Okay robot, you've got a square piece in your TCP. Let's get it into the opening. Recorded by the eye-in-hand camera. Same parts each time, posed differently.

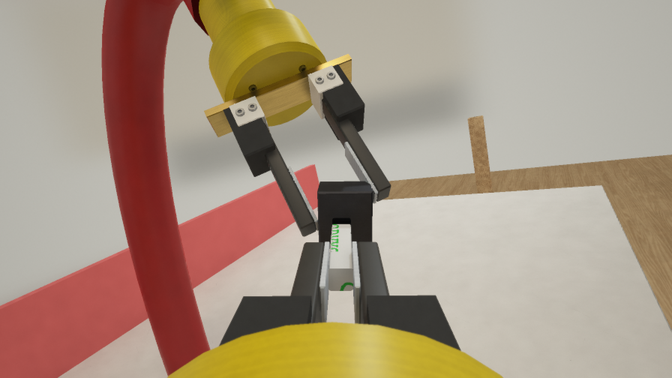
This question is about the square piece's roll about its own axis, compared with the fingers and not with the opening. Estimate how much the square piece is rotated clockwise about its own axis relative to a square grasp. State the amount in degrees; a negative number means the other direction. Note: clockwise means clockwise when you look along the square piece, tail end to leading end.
0
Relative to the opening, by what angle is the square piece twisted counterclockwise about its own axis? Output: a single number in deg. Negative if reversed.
0
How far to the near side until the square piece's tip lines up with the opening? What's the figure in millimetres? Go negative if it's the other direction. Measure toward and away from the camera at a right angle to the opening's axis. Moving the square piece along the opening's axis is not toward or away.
0.0
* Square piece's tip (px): (341, 232)
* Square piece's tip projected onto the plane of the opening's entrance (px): (341, 226)

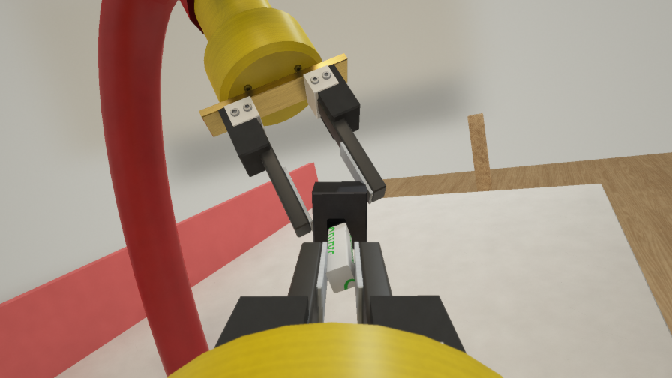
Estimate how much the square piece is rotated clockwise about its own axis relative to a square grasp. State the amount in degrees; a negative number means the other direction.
-20
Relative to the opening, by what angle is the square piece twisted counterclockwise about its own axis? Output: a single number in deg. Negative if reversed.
+20
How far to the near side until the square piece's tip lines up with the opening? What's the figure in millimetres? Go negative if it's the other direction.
+0.1
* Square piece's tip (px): (340, 233)
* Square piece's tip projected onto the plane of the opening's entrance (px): (340, 227)

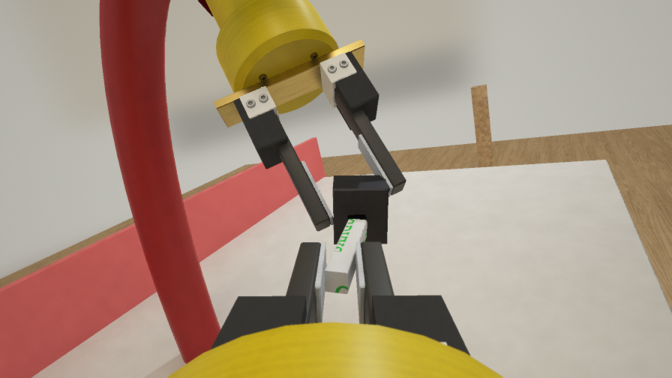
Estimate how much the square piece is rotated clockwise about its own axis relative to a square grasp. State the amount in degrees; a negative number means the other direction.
0
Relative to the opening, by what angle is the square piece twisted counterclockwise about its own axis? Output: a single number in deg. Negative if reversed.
0
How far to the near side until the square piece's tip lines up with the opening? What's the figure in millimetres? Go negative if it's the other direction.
-1.8
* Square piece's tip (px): (357, 227)
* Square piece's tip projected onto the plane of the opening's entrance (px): (356, 220)

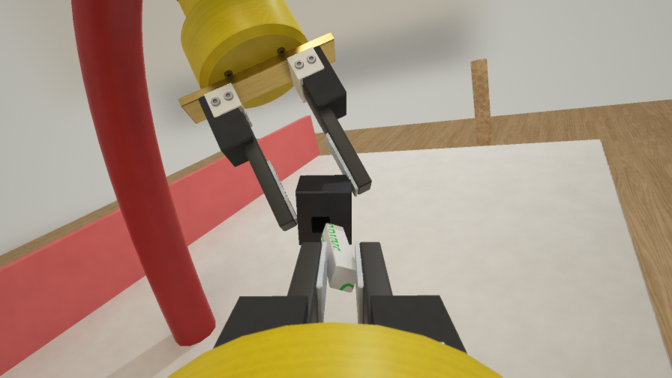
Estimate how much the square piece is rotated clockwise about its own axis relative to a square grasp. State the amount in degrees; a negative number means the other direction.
+20
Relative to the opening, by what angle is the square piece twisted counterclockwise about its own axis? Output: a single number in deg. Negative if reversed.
-20
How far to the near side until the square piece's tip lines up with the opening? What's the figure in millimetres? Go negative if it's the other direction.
-0.8
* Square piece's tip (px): (332, 233)
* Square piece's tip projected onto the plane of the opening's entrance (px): (332, 224)

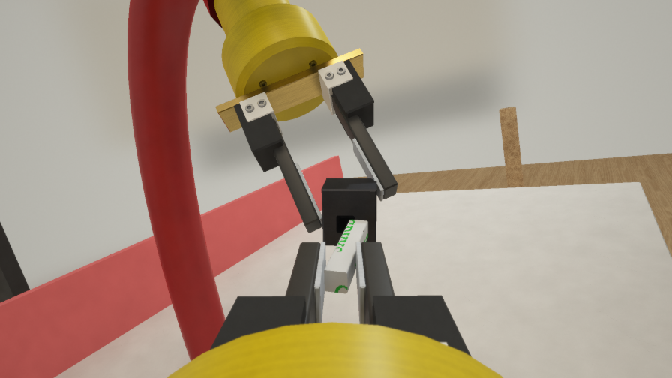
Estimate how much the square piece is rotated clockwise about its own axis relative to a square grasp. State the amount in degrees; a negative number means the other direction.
0
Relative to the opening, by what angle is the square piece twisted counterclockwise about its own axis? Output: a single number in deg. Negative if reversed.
0
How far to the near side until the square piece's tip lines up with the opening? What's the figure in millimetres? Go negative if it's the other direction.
-2.4
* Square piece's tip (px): (358, 228)
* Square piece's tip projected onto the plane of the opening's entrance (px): (359, 222)

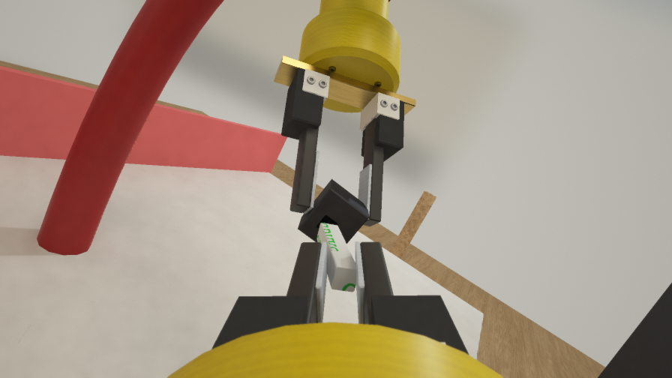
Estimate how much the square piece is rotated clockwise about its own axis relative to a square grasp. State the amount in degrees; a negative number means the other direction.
+15
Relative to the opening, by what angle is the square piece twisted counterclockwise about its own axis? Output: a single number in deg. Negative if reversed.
+24
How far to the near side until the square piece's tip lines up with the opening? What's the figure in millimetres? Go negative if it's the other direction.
-7.0
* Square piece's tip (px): (327, 232)
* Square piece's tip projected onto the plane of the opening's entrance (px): (329, 214)

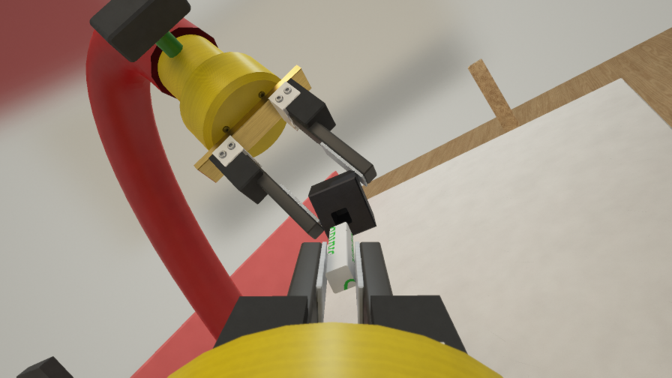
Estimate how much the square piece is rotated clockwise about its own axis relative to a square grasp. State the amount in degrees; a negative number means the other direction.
-22
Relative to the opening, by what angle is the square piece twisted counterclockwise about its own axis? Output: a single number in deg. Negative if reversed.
0
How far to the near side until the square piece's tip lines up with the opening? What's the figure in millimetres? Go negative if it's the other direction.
-0.1
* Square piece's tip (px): (341, 233)
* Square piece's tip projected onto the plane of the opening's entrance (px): (341, 217)

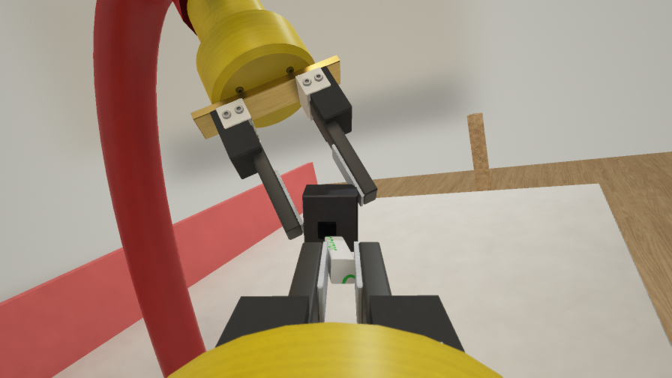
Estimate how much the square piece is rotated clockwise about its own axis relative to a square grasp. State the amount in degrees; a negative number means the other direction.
+3
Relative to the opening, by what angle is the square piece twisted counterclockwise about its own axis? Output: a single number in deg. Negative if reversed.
-3
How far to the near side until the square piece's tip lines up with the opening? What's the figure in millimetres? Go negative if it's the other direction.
+4.5
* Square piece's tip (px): (333, 245)
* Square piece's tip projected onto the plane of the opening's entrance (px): (334, 238)
